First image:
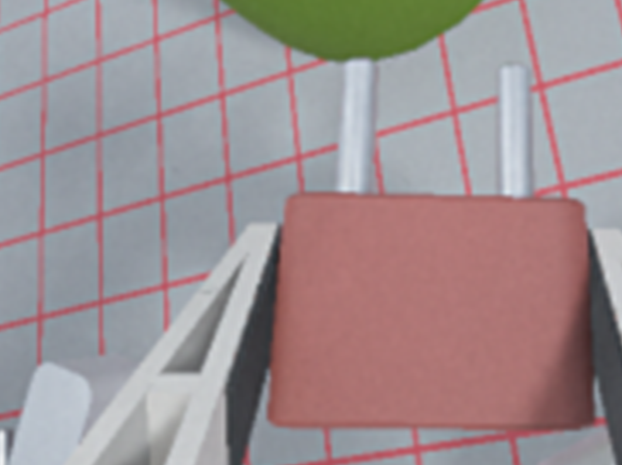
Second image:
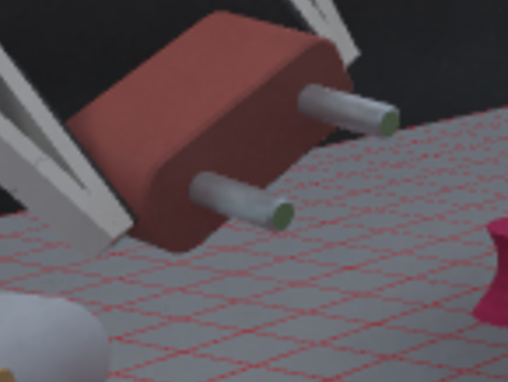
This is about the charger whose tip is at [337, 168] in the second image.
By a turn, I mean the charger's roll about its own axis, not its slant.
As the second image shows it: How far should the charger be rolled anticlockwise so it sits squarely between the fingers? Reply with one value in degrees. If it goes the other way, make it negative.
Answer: -2.7

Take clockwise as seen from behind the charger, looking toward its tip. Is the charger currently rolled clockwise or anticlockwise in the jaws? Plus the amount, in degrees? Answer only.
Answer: clockwise, 2.7°

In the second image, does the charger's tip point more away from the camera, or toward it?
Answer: toward
